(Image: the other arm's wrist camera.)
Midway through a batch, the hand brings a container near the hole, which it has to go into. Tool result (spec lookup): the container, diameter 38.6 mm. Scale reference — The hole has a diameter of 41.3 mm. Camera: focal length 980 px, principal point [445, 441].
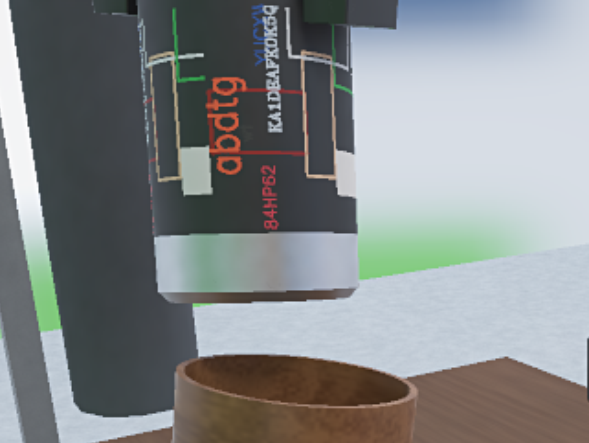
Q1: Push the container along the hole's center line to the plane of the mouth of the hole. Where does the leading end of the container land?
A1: [256, 356]
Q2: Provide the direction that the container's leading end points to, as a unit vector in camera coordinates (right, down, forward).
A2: [0.02, 0.98, 0.18]
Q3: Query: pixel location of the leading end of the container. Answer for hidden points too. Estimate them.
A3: [261, 299]
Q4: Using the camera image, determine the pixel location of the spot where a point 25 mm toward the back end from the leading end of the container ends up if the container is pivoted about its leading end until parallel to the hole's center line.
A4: [270, 167]
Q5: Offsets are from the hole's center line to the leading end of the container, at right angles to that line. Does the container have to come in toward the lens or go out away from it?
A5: in
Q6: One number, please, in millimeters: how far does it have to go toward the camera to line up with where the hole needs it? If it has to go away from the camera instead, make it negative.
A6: +16.7 mm
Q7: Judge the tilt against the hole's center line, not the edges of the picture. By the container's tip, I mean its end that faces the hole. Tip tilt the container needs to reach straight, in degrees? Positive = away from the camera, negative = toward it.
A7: +5°
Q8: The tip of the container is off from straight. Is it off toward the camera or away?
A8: toward
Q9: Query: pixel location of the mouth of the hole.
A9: [299, 378]
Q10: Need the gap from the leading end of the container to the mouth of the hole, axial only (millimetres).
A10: 11.5
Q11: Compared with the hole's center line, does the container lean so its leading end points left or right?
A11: right
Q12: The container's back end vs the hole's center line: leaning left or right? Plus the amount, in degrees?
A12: 7° left
